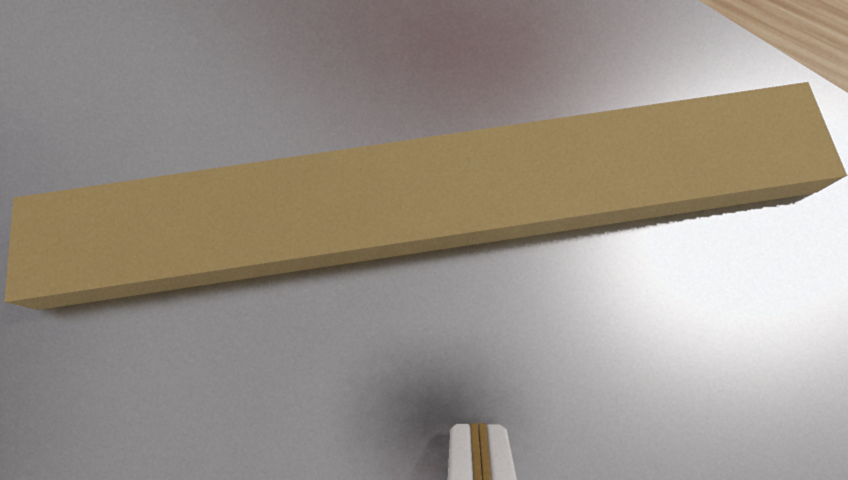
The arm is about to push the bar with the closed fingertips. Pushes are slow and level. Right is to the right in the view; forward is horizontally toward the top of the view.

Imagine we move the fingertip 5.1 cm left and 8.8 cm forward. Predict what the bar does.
It slides, and turns clockwise by about 20° (seen from above).

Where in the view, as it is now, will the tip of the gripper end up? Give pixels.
[299, 123]

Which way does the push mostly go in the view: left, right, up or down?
up

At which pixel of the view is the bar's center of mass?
[425, 195]
